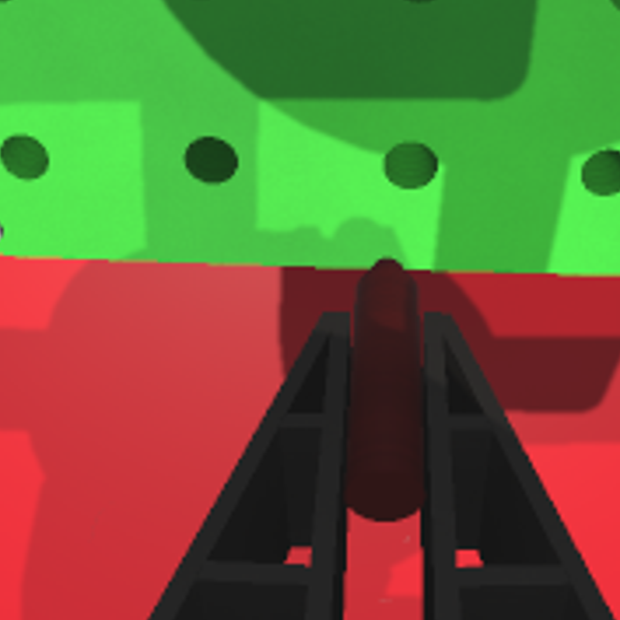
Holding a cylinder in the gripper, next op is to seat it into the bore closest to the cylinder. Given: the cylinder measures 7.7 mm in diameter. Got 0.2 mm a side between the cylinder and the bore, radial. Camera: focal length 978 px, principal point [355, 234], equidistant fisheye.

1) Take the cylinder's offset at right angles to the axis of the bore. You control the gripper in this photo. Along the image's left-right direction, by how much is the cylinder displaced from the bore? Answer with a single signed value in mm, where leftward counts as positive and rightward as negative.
+3.3 mm

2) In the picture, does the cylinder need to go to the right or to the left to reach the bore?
It needs to go to the right.

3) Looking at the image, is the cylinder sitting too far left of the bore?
Yes
